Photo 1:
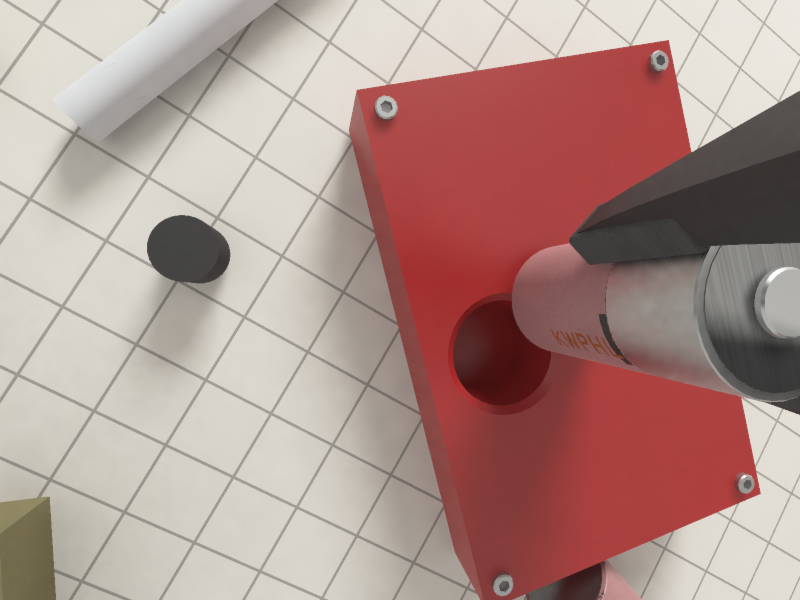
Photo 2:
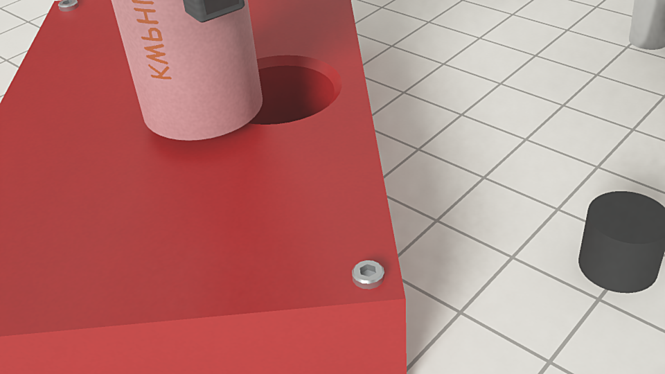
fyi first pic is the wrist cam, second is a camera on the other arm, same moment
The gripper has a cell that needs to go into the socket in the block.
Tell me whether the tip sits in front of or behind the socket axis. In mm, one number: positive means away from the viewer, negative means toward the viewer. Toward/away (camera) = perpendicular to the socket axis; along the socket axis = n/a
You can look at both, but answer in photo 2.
-8
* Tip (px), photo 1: (559, 299)
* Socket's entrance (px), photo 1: (506, 353)
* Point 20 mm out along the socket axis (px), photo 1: (551, 367)
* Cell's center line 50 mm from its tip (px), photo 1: (780, 302)
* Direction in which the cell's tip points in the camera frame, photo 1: [-0.20, -0.01, 0.98]
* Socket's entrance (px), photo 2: (276, 87)
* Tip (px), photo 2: (203, 107)
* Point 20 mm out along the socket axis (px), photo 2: (265, 7)
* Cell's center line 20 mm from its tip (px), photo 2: (185, 23)
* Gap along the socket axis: 3 mm
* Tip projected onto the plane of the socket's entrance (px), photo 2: (205, 117)
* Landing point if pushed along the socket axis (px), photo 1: (553, 299)

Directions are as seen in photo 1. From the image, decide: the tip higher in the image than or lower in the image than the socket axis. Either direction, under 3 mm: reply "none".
Higher

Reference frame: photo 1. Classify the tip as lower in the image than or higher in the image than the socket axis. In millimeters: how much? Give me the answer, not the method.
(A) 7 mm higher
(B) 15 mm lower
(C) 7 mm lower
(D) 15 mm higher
D
